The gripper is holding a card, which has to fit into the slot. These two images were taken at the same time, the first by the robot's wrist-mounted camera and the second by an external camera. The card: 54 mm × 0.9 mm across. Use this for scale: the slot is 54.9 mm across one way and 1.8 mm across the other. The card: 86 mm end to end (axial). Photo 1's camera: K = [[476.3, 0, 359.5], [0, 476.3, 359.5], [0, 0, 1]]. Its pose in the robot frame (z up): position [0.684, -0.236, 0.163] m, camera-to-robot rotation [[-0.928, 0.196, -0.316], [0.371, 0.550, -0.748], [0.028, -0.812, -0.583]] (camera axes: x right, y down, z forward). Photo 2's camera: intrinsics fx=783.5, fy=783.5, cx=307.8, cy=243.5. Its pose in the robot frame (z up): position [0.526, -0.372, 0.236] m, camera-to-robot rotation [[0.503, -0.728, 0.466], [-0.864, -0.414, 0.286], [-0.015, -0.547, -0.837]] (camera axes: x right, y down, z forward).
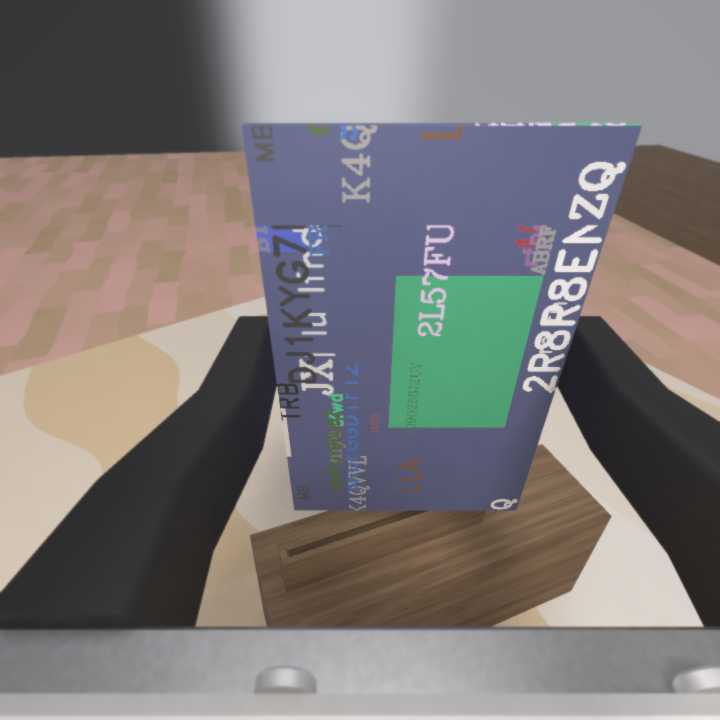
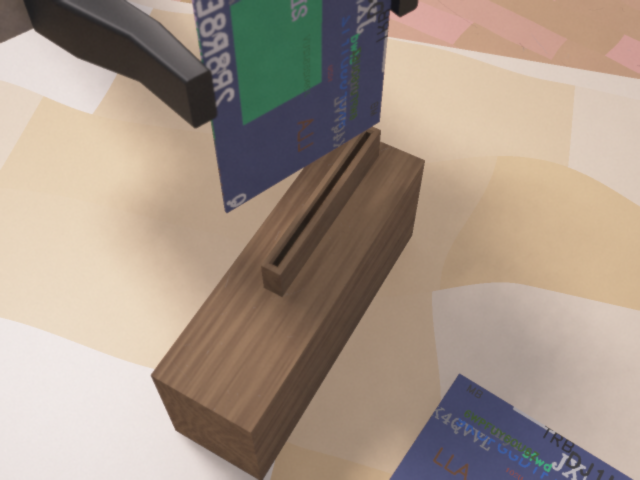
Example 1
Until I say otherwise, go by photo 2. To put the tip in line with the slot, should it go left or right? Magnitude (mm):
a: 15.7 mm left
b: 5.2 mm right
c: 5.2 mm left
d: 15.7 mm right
b
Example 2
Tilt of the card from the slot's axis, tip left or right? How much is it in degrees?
0 degrees
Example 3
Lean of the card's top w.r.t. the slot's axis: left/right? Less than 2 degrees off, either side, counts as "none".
none
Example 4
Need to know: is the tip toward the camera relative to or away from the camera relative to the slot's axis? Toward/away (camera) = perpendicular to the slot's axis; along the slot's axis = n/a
Away
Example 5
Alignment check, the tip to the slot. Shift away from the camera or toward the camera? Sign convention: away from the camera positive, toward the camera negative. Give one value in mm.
-2.2
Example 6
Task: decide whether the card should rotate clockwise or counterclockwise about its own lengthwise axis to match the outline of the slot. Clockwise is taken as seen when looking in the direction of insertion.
Counterclockwise
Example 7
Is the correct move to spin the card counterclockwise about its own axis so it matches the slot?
Yes
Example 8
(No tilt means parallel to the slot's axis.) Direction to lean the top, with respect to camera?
Toward the camera.
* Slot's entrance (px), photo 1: [389, 518]
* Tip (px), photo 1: [405, 509]
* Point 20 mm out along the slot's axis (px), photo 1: [395, 467]
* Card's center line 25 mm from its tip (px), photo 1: [411, 438]
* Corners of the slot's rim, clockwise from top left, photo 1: [290, 547], [474, 487], [477, 492], [292, 554]
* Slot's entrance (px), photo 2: [324, 193]
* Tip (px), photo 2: [305, 165]
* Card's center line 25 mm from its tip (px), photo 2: [304, 100]
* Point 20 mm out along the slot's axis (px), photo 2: [324, 148]
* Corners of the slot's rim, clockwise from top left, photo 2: [365, 131], [370, 133], [278, 264], [272, 261]
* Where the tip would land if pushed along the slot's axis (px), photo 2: [306, 188]
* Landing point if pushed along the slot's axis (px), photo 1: [401, 534]
